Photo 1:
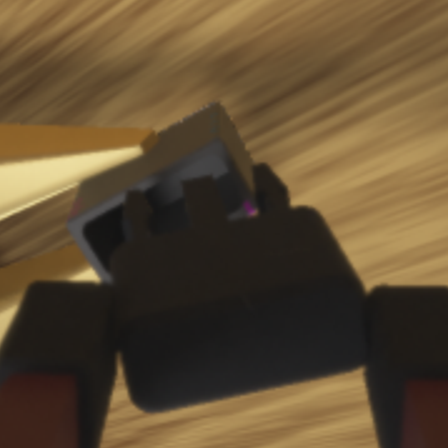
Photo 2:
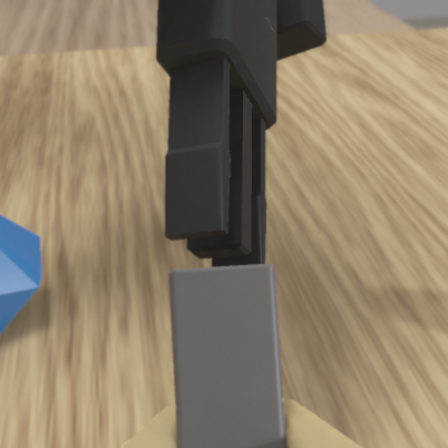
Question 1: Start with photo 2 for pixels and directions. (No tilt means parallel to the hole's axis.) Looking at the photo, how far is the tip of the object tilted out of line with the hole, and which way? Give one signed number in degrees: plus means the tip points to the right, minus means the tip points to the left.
-4°
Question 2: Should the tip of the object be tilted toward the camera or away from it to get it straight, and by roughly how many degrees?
Away from the camera, 4°
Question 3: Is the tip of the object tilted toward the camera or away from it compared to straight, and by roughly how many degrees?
Toward the camera, 4°
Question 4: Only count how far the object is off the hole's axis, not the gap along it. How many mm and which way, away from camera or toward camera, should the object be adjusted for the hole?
6.3 mm toward the camera.
